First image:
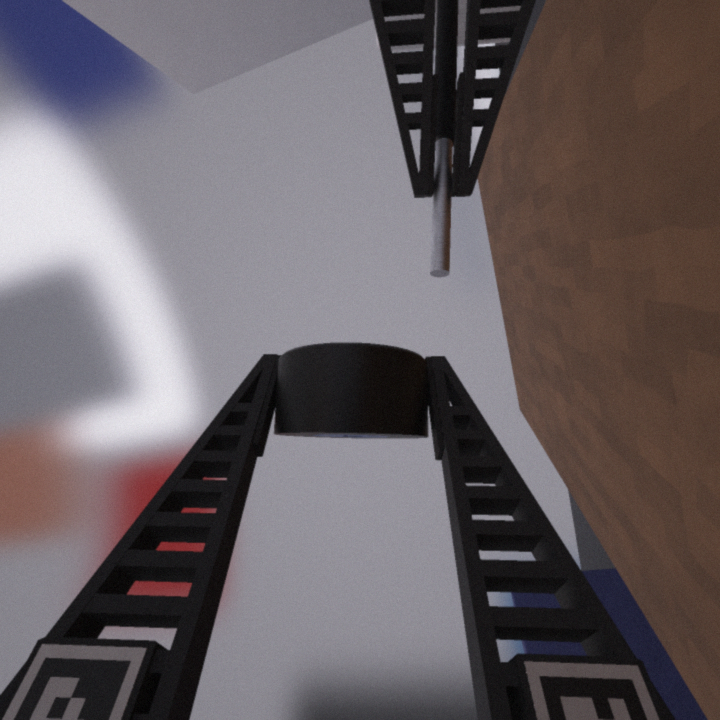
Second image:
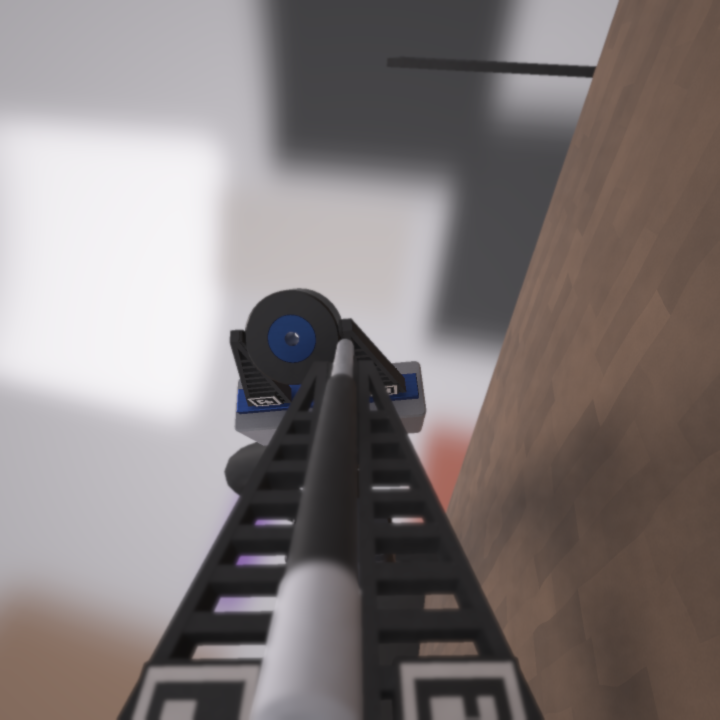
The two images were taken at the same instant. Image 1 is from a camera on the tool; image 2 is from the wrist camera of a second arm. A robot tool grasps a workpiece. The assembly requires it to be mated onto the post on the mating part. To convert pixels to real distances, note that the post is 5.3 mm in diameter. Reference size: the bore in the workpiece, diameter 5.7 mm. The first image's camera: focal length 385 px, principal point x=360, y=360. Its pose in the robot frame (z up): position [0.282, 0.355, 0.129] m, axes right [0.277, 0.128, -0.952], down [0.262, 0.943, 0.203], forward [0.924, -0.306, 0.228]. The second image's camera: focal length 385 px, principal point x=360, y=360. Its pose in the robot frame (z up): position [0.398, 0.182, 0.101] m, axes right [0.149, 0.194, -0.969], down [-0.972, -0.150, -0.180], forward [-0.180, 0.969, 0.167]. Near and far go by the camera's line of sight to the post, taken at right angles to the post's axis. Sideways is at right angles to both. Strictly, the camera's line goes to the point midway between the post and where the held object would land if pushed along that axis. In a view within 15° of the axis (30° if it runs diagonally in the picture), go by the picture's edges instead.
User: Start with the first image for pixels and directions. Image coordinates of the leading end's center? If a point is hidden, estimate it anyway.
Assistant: x=353, y=361
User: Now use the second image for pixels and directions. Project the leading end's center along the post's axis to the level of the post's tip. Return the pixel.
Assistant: x=279, y=355
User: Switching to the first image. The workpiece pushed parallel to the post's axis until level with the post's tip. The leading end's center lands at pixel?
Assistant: x=359, y=268
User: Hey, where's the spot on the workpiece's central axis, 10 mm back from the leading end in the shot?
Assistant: x=352, y=399
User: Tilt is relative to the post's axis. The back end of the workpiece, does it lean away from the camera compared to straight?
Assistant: No
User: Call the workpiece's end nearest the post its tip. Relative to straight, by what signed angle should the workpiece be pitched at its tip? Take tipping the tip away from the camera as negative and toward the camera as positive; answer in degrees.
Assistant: +3°
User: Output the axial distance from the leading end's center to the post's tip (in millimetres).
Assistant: 25.7
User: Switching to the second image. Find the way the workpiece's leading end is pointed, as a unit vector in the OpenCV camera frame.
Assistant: [-0.04, 0.22, -0.98]
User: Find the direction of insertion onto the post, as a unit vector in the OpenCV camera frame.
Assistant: [0.01, 0.26, -0.97]
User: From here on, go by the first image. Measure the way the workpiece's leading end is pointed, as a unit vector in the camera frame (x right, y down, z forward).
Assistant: [0.02, -0.97, 0.23]
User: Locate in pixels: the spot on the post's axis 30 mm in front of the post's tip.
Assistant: x=436, y=382
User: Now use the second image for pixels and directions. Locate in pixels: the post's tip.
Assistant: x=345, y=346
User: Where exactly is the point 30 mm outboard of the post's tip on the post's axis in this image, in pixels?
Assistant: x=347, y=330
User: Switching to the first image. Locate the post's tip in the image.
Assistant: x=439, y=273
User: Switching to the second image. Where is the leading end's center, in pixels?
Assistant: x=291, y=339
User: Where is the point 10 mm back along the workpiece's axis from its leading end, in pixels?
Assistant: x=296, y=335
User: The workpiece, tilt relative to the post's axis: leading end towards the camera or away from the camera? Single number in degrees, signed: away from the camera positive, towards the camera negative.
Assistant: -1
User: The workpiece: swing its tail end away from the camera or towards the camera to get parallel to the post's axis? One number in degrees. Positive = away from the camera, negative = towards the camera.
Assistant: -1
